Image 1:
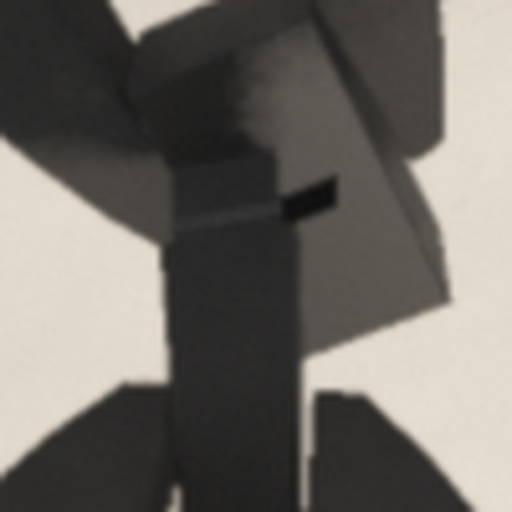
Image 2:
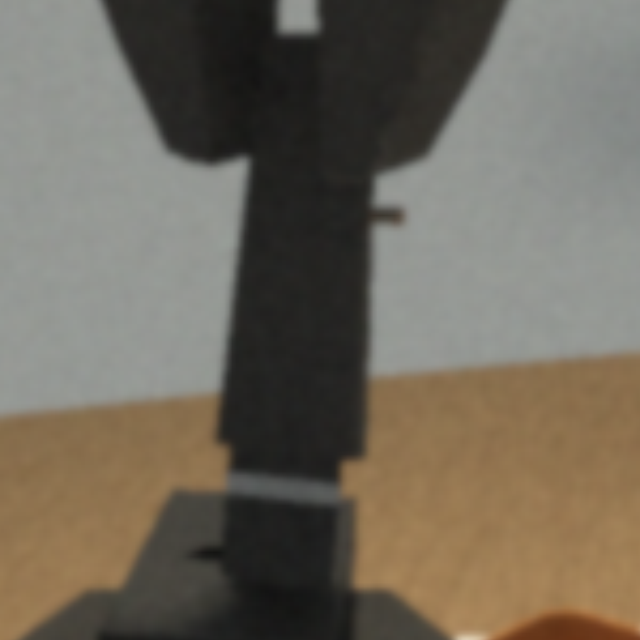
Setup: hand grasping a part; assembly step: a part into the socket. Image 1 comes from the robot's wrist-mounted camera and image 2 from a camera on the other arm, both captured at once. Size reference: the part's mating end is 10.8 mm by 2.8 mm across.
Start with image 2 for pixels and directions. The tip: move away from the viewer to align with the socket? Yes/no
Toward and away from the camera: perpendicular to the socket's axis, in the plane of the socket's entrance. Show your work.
Image 2: tip at (280, 581), socket at (246, 554)
Image 1: tip at (227, 170), socket at (293, 208)
Let g be the gap along the axis, d the offset away from image 2's camera, and s the offset to the right in image 2
s ≈ 3.2 mm
In image 2 it looks -2.4 mm out along the axis: 0.93 g + 0.38 d = -2.4
In image 1 it looks -3.9 mm out along the axis: 0.5 g + 0.74 d + 0.45 s = -3.9
Solving: g = 0.5 mm, d = -7.6 mm
=> Yes
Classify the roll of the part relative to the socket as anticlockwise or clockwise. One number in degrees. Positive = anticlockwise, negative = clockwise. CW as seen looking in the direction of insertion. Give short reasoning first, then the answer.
Across its tip, its midline runs from (229, 574) to (332, 588)
Matched to the socket, that would run from (226, 576) to (335, 586)
So it's rolled about 14° clockwise
=> -14
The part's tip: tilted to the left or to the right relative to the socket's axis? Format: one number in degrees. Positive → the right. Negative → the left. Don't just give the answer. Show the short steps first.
Tip at (280, 581)
30 mm back along its center line: (305, 249)
If it were straight, that would be at (284, 254)
The difference has a component of 21.5 px to the right
At about 11.53 px/mm, that's 21.5 / 11.53 = 1.9 mm
Its back end leans asin(1.9 / 30) = 4° that way, so its tip points to the left
=> -4
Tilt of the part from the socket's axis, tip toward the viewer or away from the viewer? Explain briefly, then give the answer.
If it were straight, the part would be seen about 67° from end-on
It's seen about 78° from end-on
Its back end leans 78 - 67 = 11° away from the viewer, so its tip points toward the viewer
=> Toward
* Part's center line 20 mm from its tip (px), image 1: (232, 308)
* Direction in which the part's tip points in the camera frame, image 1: [-0.05, -0.69, 0.72]
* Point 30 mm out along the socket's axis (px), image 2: (248, 244)
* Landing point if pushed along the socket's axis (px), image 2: (280, 586)
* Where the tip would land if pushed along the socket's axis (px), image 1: (227, 167)
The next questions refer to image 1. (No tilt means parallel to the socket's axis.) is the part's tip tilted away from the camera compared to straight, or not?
no
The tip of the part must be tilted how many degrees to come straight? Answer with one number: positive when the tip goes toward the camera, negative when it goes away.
-12°
